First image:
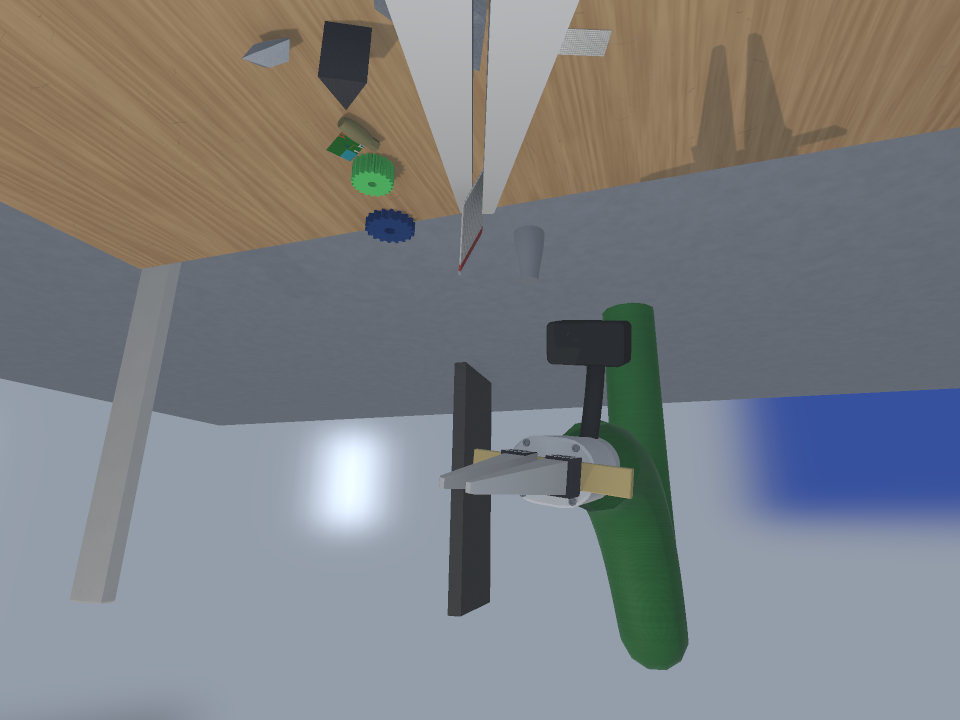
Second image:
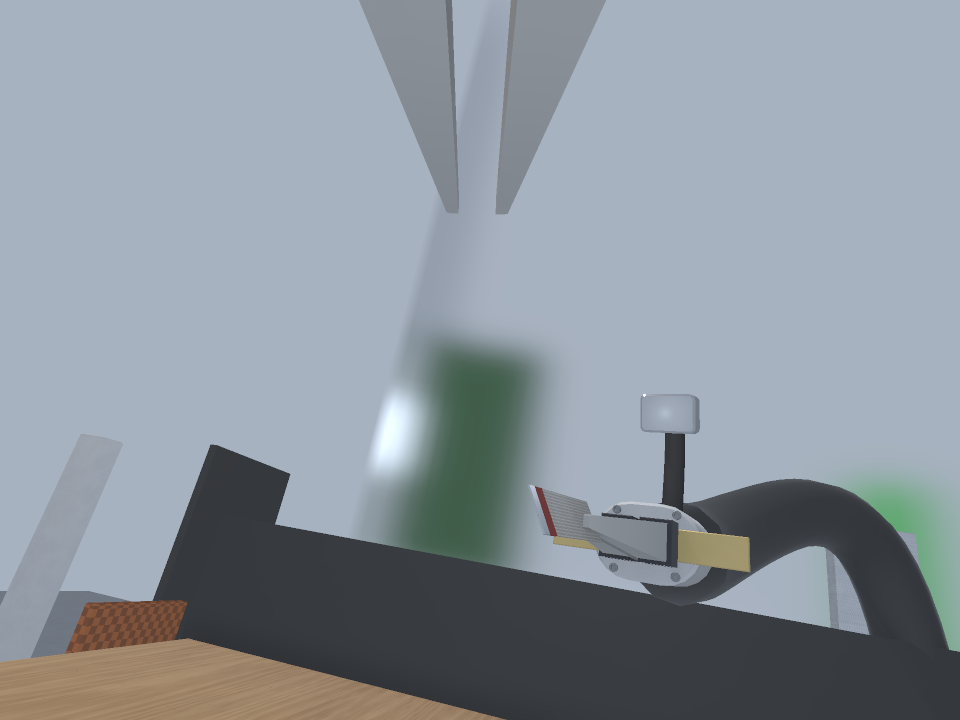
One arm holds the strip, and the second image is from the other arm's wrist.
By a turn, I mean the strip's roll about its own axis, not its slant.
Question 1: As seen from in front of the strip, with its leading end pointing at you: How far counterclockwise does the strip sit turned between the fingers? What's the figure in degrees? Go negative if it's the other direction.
26
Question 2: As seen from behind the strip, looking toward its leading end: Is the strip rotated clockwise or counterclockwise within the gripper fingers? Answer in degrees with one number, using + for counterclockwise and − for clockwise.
-26
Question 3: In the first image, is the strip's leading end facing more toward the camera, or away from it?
Away
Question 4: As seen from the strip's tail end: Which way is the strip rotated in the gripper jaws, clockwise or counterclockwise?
Clockwise
